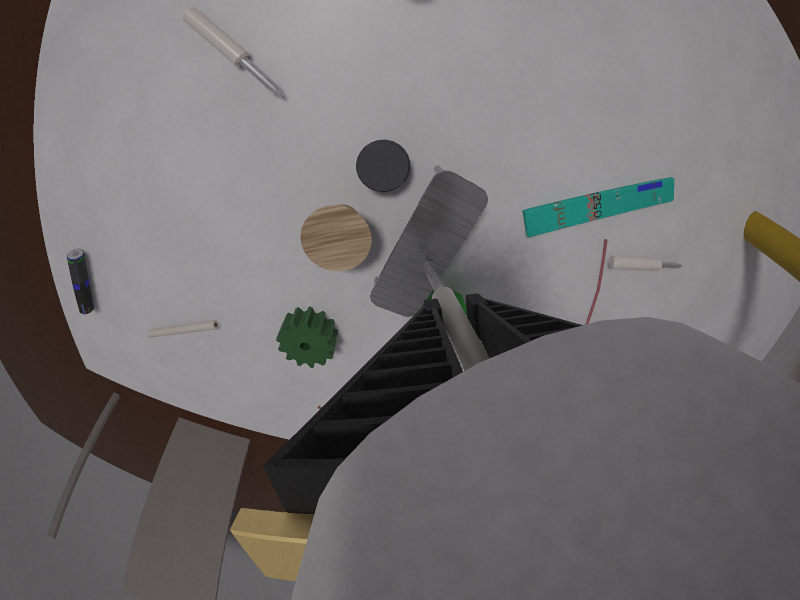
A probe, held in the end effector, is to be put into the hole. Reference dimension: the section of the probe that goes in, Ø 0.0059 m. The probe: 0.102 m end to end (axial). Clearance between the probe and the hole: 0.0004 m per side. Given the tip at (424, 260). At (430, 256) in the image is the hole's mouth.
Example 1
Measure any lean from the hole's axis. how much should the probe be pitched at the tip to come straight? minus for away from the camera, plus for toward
-3°

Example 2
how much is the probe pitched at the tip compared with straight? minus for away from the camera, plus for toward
+3°

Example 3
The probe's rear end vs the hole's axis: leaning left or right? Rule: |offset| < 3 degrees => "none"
right

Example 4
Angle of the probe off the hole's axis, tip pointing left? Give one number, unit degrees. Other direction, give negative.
8

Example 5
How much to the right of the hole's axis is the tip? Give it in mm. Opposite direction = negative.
-4.4

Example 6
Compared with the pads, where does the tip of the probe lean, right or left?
left

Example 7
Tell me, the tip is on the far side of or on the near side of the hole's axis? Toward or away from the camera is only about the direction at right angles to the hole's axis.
near side

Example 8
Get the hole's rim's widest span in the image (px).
10 px

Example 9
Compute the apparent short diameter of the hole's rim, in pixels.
9 px

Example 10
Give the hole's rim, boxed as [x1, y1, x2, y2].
[425, 251, 435, 260]

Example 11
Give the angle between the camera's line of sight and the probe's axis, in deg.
32 degrees

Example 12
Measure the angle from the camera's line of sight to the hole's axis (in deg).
27 degrees

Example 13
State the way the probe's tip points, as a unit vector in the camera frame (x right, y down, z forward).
[-0.20, -0.58, 0.79]

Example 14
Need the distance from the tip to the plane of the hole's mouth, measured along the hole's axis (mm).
5.7 mm

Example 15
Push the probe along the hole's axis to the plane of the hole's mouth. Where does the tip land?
(423, 255)

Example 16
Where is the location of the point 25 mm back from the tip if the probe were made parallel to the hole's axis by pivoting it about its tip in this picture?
(428, 280)
